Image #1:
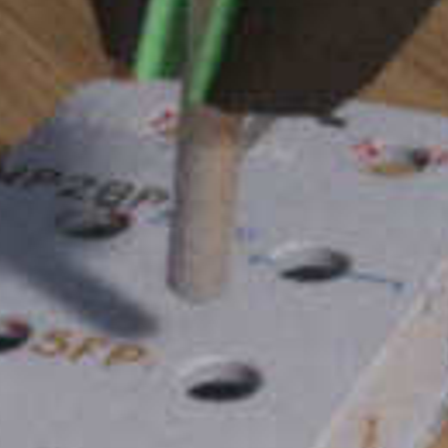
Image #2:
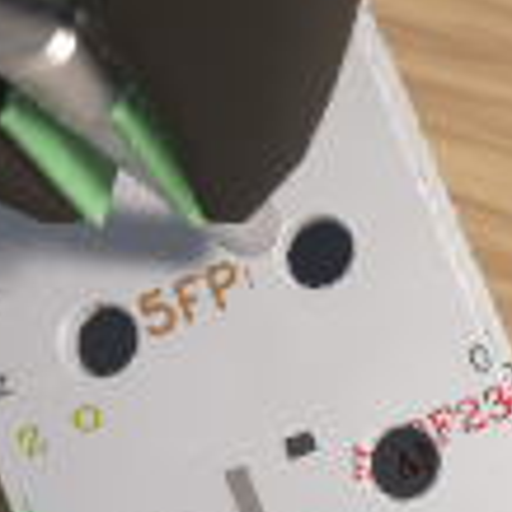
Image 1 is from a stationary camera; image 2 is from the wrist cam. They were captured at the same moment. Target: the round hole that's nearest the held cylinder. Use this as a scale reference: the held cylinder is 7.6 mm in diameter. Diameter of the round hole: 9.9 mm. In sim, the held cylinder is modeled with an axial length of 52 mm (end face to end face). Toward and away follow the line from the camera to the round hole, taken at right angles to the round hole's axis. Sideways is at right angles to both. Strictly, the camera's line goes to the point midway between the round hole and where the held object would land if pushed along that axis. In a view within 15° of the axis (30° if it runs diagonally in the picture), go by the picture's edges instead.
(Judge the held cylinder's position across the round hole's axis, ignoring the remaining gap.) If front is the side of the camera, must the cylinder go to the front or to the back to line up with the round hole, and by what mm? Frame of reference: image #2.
To the front, 3.5 mm.

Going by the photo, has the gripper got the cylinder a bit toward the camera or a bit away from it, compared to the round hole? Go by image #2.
A bit away from the camera, 3.5 mm.

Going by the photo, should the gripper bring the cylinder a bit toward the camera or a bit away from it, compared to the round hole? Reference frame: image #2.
A bit toward the camera, 3.5 mm.

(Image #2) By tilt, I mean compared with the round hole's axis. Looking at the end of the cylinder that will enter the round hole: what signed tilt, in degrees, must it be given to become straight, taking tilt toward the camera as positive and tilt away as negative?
2°

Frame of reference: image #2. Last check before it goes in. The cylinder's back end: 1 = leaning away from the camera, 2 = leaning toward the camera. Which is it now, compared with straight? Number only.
2

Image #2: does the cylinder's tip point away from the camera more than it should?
yes

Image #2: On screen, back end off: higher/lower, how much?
Higher, 5°

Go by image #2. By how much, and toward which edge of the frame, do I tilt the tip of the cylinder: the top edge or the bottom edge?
5° toward the top edge

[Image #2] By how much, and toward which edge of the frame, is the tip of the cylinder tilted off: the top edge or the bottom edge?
5° toward the bottom edge
